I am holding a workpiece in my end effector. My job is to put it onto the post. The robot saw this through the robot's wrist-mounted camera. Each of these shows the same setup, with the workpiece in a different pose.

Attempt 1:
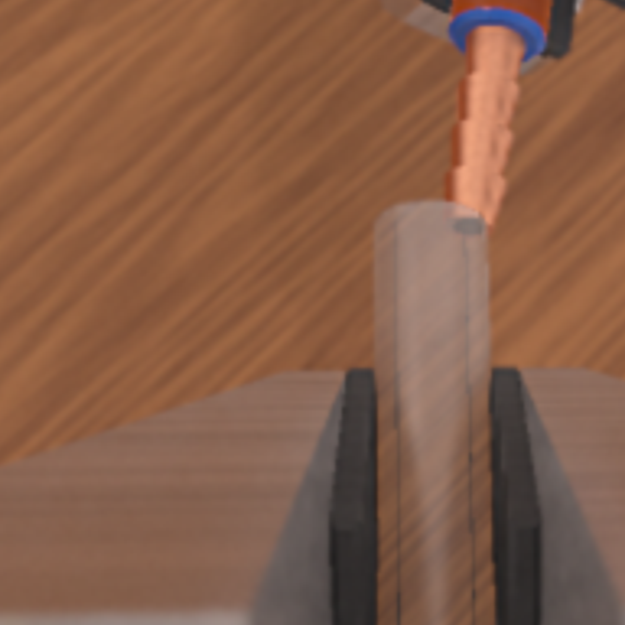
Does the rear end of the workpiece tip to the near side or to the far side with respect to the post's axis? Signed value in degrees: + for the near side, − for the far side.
-1
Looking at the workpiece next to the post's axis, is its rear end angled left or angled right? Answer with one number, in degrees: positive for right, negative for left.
9
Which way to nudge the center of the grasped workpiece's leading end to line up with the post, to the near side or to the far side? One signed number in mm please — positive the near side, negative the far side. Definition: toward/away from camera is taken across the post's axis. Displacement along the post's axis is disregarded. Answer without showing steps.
-1
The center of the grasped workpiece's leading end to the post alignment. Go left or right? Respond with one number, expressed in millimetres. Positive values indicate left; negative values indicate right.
-3
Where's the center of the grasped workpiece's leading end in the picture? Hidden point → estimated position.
(430, 222)
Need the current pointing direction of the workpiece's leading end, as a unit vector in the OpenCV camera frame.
[-0.01, -0.93, 0.37]

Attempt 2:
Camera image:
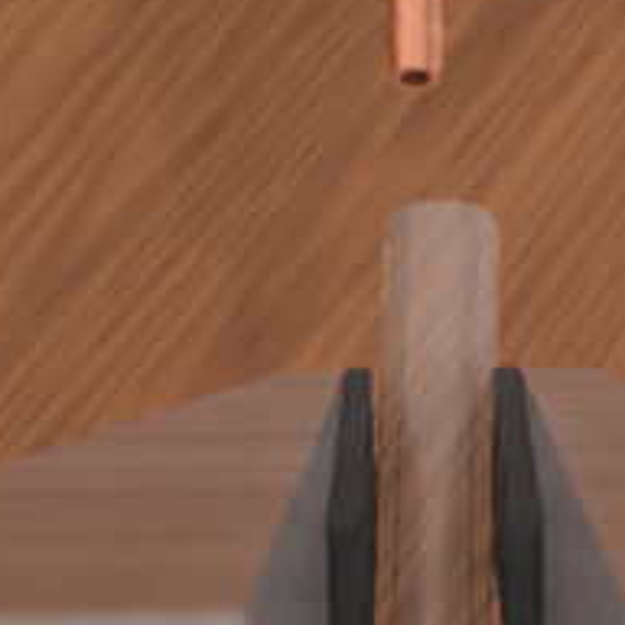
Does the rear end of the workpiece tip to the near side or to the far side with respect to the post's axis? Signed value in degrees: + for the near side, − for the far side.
0
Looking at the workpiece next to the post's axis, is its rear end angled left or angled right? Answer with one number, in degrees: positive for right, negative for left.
-2
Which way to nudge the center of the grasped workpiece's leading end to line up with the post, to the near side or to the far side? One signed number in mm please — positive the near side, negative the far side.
-1
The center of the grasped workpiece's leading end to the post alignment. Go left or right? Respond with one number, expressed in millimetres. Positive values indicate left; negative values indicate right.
2
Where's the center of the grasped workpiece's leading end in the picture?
(441, 223)
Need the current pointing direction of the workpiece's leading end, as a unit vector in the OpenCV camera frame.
[0.03, -0.93, 0.37]

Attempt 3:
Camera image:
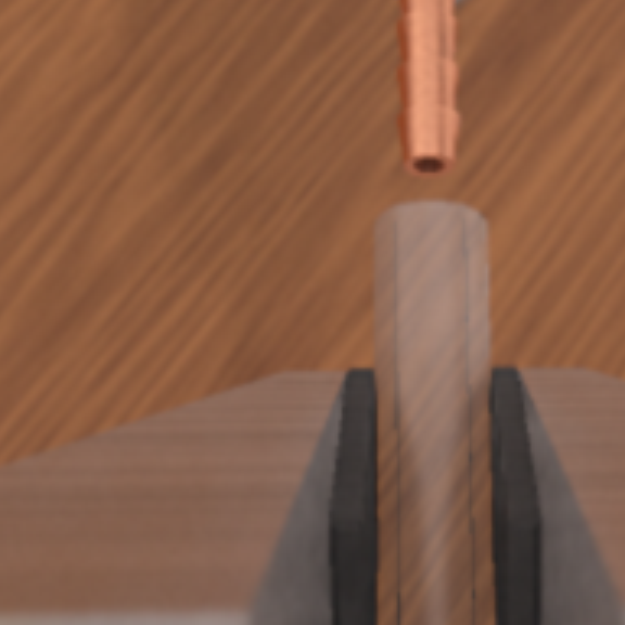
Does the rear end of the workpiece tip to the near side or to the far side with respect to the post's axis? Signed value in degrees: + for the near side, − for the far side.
0
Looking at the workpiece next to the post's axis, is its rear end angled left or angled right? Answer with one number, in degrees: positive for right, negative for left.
0
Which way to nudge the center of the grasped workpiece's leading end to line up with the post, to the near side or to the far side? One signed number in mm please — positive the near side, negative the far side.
0
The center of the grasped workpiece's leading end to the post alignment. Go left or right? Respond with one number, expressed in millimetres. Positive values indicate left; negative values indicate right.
0
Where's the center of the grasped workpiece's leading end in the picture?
(430, 222)
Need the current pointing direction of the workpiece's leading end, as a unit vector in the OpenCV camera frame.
[-0.01, -0.93, 0.37]

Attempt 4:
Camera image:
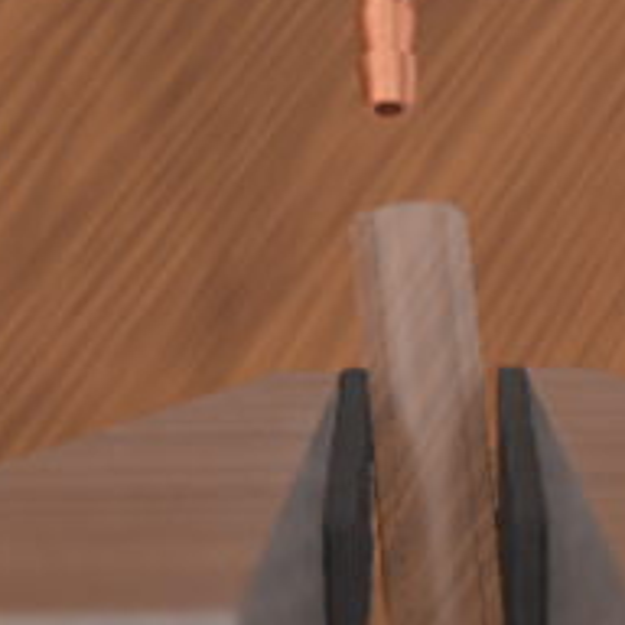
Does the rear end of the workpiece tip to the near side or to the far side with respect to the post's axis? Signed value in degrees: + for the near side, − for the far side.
-4
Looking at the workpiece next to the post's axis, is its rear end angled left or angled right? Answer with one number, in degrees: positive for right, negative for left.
2
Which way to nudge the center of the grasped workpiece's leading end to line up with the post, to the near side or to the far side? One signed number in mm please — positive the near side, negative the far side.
-4
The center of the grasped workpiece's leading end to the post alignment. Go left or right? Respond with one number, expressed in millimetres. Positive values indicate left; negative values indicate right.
1
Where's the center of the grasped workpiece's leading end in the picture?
(407, 219)
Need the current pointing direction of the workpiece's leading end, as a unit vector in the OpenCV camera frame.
[-0.09, -0.96, 0.25]

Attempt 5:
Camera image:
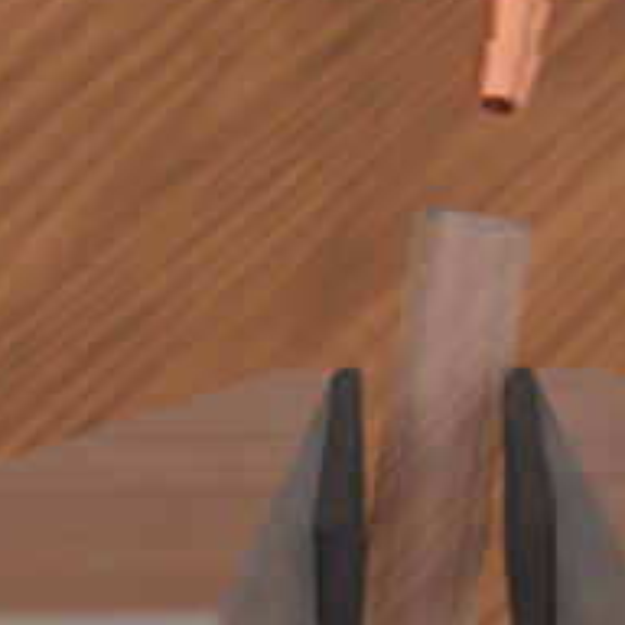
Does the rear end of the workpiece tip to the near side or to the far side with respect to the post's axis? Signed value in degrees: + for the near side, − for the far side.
-15
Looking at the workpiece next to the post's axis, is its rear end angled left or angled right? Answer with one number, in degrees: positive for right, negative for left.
2
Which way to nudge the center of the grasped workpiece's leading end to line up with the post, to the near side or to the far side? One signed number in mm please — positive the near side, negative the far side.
3
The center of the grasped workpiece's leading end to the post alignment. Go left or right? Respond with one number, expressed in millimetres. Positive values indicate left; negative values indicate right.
0
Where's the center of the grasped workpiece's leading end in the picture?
(474, 219)
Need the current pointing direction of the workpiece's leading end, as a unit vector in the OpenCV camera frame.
[0.15, -0.99, 0.05]

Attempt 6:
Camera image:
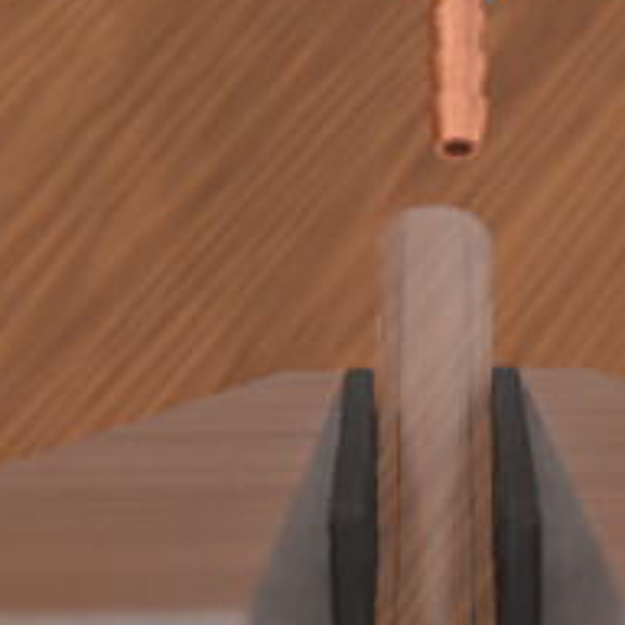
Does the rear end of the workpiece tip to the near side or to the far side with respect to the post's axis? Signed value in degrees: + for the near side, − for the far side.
8
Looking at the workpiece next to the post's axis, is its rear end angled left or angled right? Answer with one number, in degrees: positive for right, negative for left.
0
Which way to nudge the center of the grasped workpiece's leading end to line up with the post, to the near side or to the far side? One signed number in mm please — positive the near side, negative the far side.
-2
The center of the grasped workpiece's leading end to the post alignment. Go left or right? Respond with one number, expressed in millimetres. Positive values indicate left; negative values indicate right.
-2
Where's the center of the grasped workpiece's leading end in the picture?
(434, 235)
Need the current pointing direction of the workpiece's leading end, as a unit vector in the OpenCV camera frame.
[0.00, -0.85, 0.52]

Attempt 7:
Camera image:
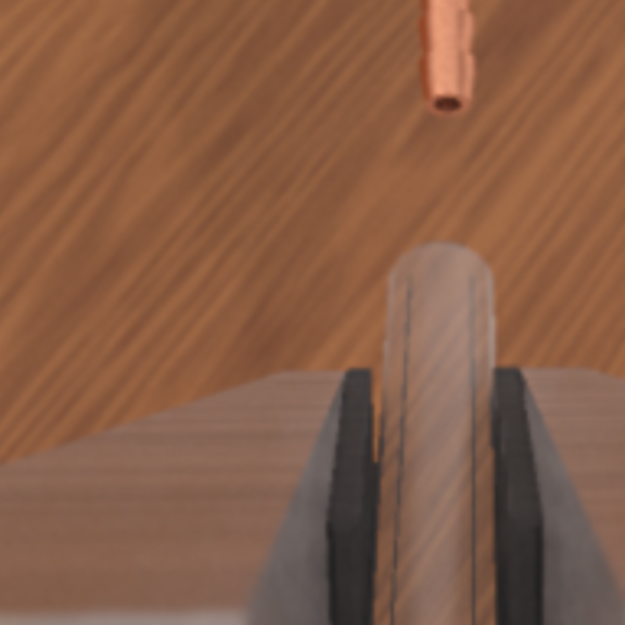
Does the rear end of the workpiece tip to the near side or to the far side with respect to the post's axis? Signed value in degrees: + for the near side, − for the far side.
32
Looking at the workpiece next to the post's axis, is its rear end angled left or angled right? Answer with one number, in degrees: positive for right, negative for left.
-1
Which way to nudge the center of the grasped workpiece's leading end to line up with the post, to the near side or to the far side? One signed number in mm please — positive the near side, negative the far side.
-1
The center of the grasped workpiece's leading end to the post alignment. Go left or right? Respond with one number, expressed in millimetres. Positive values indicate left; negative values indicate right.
-1
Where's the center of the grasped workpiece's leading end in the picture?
(441, 284)
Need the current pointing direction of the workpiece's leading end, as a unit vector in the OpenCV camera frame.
[0.02, -0.59, 0.81]

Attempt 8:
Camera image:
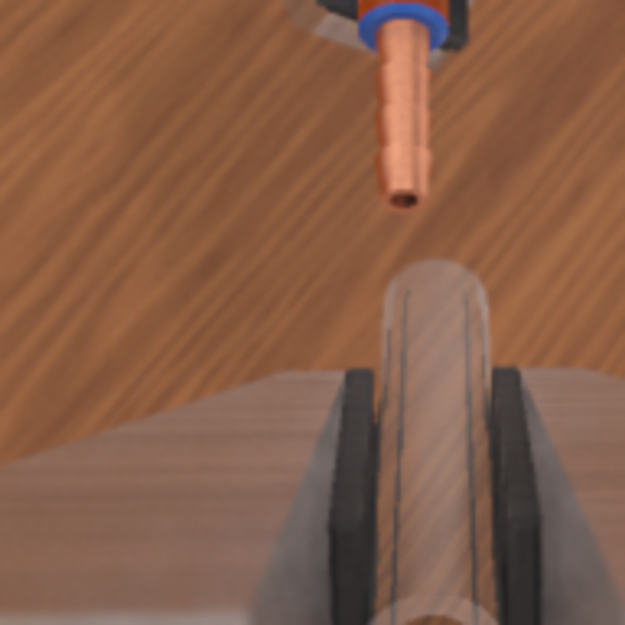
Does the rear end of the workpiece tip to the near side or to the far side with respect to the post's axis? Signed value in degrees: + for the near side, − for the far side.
35
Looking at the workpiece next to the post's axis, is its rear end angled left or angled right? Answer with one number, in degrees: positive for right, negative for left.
-1
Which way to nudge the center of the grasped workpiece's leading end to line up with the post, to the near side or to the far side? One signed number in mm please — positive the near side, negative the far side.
2
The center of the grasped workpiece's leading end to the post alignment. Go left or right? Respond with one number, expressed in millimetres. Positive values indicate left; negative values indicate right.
2
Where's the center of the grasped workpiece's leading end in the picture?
(435, 304)
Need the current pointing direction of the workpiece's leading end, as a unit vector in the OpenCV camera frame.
[0.01, -0.49, 0.87]
